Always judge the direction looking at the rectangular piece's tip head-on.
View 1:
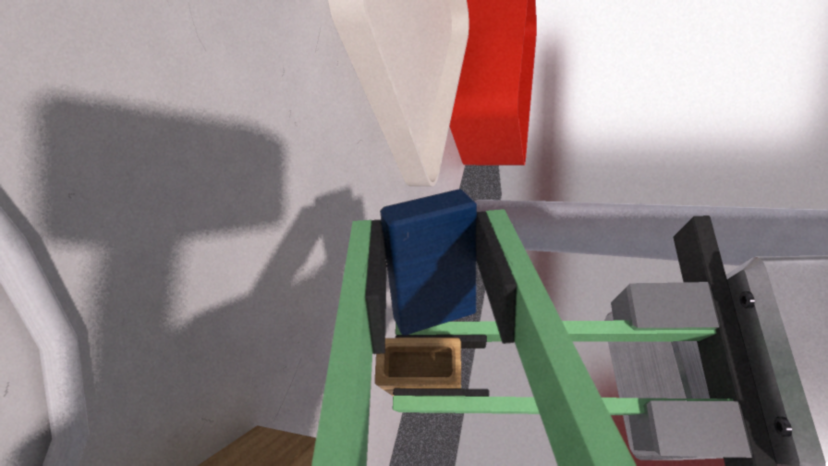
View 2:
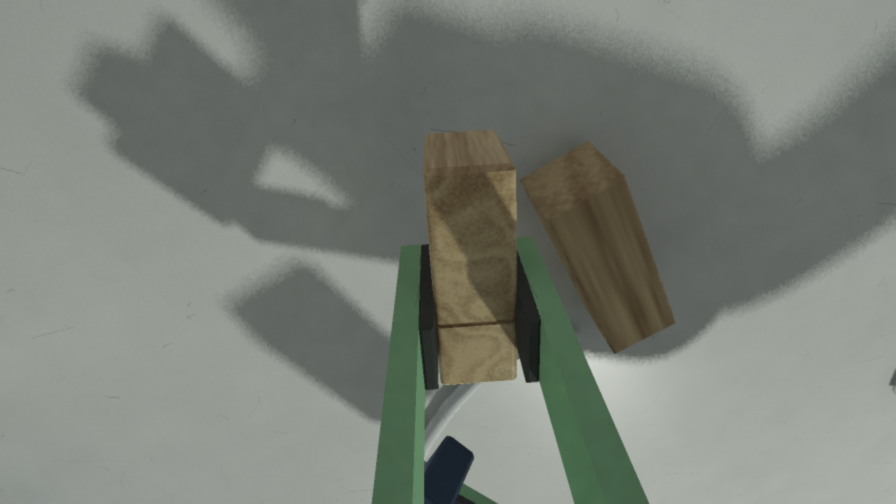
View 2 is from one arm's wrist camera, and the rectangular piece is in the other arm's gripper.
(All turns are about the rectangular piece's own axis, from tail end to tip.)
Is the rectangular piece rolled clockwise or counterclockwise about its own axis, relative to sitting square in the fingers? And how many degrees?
17° clockwise
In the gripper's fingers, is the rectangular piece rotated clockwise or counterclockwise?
clockwise
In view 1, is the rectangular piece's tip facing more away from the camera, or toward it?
away
